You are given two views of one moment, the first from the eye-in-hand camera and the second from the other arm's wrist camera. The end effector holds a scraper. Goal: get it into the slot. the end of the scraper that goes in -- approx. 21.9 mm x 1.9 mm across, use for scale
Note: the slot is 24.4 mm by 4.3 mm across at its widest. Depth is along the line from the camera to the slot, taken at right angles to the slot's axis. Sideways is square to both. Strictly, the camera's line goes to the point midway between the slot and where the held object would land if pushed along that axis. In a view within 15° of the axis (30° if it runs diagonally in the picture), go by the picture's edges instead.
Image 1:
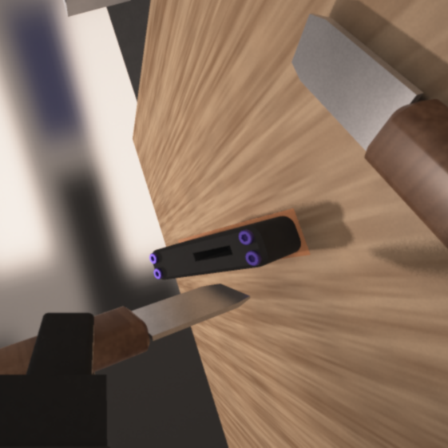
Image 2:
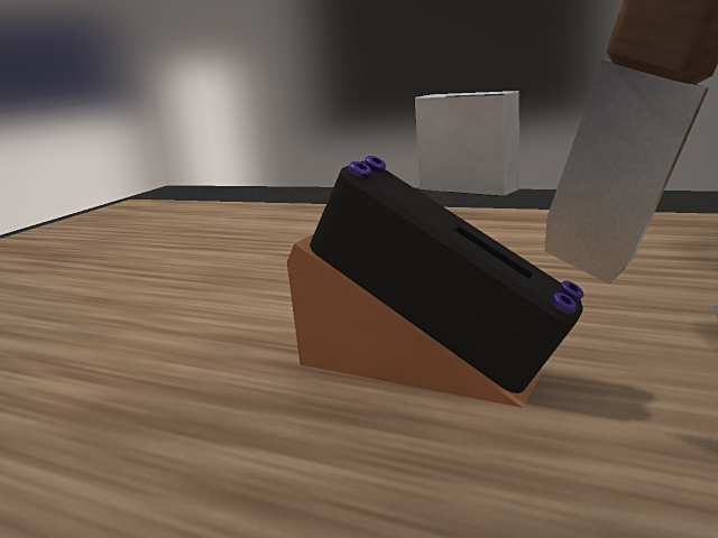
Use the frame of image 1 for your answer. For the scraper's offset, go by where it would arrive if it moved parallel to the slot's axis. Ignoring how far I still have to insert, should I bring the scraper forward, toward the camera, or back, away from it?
I should bring it back.
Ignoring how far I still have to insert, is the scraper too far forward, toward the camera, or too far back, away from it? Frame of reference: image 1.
It's too far forward.
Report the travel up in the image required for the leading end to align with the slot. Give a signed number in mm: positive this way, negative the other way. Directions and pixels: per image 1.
+18.4
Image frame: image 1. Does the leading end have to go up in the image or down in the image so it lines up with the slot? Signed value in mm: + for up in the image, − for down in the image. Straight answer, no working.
+18.4
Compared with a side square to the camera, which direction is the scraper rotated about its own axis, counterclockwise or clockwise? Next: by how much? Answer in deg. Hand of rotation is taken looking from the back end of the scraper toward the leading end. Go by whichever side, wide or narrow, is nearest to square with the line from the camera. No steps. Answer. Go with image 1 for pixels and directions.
Clockwise, 30°
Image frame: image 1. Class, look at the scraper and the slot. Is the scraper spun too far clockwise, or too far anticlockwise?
clockwise
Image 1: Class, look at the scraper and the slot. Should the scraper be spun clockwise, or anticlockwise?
anticlockwise
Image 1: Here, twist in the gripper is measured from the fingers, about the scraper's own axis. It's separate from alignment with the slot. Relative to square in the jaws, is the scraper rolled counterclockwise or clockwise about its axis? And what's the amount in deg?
Counterclockwise, 11°
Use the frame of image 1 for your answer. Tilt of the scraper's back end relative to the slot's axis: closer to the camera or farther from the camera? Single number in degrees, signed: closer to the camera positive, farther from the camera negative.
-13
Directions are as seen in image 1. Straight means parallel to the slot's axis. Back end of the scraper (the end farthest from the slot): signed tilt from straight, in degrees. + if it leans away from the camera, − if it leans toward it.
13°
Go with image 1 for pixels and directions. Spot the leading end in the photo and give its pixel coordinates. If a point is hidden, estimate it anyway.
(234, 290)
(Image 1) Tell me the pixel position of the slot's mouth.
(211, 253)
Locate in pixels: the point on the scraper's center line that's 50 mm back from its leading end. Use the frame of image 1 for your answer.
(127, 330)
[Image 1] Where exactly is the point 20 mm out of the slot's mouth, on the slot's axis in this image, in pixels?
(182, 263)
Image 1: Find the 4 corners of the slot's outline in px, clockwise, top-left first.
(192, 253), (229, 245), (232, 254), (195, 261)
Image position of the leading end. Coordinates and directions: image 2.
(577, 266)
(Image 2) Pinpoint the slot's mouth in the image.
(493, 251)
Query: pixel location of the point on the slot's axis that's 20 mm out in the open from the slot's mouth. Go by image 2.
(531, 191)
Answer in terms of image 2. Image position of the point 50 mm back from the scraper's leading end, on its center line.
(663, 48)
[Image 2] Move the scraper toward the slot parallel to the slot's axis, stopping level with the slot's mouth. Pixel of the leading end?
(543, 313)
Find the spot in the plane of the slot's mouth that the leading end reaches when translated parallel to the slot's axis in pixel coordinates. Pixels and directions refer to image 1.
(256, 280)
